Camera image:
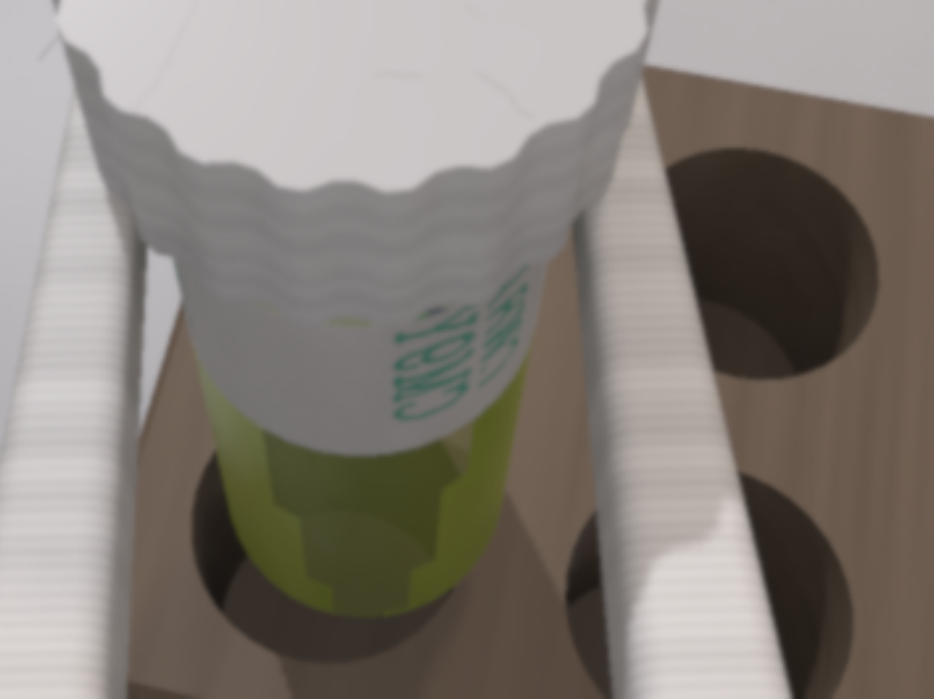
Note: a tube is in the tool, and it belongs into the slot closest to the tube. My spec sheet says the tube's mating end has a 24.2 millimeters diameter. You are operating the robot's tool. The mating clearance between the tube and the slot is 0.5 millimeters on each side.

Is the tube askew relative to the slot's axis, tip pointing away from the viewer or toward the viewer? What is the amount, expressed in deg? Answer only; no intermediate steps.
Toward, 0.1°
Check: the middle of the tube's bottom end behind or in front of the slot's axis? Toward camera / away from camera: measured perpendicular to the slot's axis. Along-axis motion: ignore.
Behind
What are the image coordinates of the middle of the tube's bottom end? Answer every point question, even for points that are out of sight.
(365, 481)
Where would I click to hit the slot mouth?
(330, 520)
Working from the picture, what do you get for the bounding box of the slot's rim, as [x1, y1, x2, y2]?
[191, 389, 469, 663]
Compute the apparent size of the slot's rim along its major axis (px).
279 px
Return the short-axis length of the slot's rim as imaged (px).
272 px
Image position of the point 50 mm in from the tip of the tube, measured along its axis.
(360, 220)
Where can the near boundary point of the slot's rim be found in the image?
(335, 663)
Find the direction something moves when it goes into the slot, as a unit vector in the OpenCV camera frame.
[0.01, 0.53, 0.85]
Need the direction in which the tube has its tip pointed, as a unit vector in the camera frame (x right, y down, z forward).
[0.01, 0.53, 0.85]
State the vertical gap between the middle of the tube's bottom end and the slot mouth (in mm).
5.5 mm
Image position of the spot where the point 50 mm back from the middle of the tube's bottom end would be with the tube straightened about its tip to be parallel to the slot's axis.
(360, 220)
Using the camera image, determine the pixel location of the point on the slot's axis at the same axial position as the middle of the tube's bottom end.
(328, 500)
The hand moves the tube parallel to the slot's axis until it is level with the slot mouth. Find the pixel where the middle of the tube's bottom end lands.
(365, 501)
